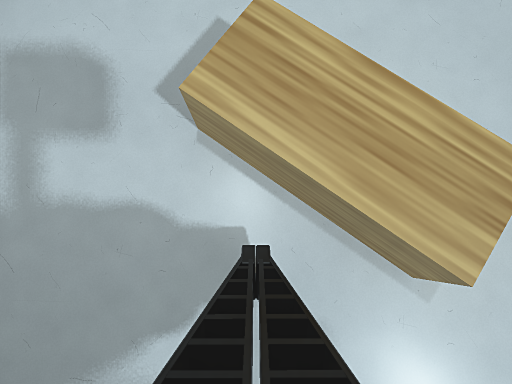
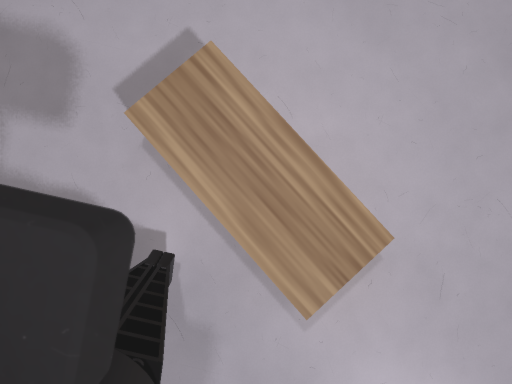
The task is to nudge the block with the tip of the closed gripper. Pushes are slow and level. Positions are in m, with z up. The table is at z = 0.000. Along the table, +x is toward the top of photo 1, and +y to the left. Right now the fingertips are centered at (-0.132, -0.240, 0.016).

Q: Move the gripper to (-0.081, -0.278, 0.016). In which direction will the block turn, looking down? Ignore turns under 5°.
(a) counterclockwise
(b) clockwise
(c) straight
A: c

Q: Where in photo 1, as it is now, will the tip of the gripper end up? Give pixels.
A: (329, 162)

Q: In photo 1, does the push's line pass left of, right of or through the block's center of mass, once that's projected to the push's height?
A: Through it

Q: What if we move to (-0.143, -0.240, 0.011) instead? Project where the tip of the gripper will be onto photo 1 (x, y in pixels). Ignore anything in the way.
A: (255, 284)

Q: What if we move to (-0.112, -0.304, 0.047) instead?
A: (416, 214)
